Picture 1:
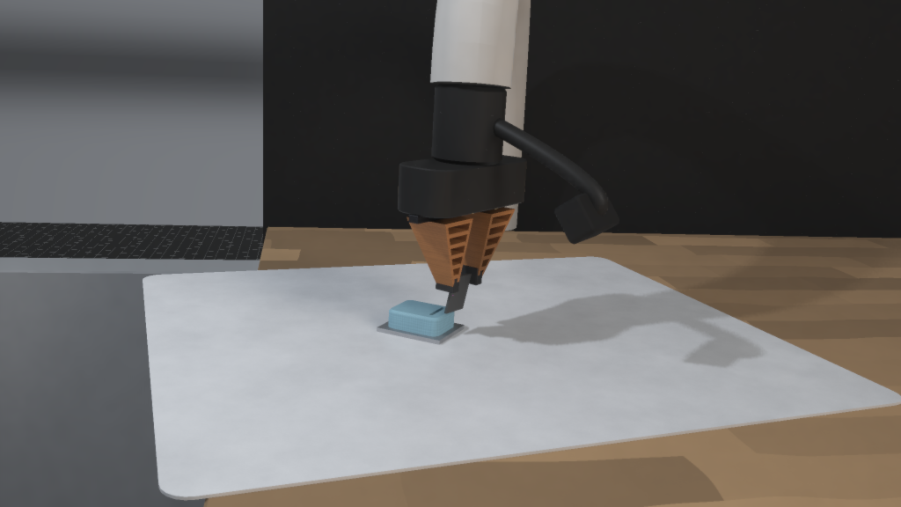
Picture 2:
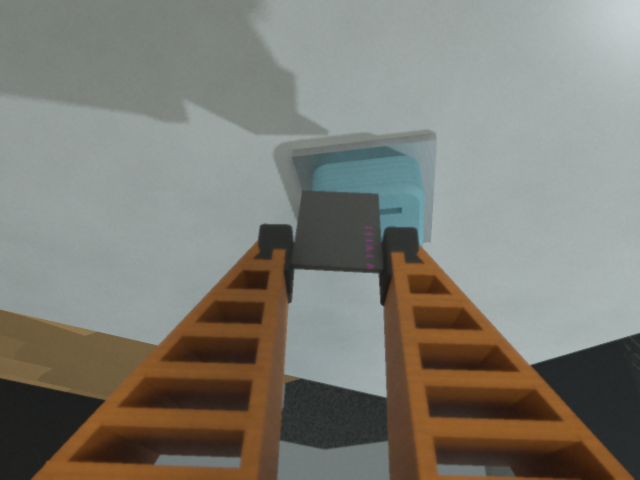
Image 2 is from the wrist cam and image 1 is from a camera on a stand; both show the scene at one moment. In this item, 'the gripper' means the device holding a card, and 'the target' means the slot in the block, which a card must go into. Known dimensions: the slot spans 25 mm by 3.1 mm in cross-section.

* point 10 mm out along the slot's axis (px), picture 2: (365, 237)
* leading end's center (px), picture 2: (340, 194)
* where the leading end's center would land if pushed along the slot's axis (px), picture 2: (340, 192)
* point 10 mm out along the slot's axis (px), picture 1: (437, 299)
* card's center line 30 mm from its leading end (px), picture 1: (461, 277)
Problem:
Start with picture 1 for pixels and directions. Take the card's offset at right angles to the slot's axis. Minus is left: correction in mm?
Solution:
-13.4 mm
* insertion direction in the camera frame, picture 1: [-0.05, 0.97, 0.23]
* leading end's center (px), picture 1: (453, 310)
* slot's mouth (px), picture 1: (437, 311)
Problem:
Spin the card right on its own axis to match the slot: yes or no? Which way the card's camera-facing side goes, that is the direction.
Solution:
yes
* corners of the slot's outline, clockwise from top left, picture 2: (326, 214), (401, 207), (402, 213), (328, 219)
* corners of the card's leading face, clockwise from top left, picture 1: (444, 313), (460, 307), (462, 308), (446, 314)
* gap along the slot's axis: 0.7 mm
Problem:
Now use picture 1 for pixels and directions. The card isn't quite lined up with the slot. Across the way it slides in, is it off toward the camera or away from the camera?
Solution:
away
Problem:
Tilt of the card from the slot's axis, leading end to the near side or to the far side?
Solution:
far side
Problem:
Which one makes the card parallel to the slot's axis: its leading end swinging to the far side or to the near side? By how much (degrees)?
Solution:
near side, 5 deg
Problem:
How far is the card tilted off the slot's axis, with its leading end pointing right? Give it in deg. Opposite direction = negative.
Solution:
-10
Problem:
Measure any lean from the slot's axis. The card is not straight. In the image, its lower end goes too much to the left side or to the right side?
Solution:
left
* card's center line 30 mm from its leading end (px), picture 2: (336, 263)
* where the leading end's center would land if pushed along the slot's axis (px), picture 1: (453, 311)
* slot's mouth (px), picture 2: (364, 213)
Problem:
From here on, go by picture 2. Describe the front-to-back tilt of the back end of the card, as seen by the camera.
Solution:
Leaning toward the camera
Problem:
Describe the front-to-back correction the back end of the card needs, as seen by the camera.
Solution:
Leaning away from the camera
